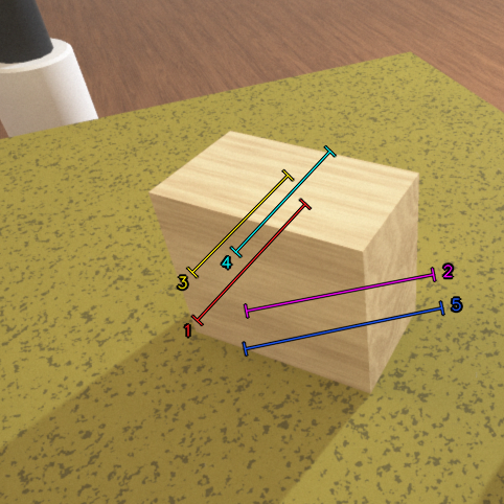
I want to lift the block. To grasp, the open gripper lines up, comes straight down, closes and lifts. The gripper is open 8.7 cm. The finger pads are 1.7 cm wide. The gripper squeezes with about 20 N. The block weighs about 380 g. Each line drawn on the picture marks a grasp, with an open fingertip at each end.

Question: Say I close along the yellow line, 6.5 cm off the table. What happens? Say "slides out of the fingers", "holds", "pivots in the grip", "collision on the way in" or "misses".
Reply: holds
